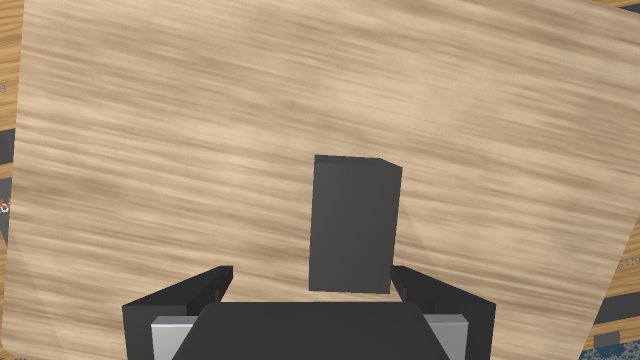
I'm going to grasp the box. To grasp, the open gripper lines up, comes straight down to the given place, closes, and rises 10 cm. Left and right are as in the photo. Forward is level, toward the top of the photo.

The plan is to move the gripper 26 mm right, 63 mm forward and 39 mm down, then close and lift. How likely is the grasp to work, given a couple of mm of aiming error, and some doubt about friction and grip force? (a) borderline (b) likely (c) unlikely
b

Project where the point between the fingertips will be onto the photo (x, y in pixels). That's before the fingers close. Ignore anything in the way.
(350, 156)

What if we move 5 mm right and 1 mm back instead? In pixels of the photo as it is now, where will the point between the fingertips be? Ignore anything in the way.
(320, 272)

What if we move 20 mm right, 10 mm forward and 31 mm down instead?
(341, 235)

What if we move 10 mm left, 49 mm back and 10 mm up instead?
(295, 359)

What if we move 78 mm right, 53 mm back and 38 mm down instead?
(418, 313)
